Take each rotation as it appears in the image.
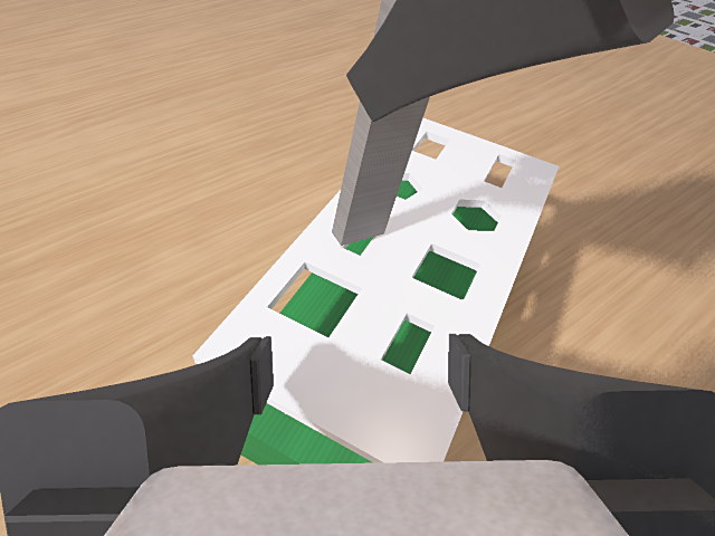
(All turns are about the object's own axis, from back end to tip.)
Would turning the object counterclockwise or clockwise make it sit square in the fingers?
counterclockwise
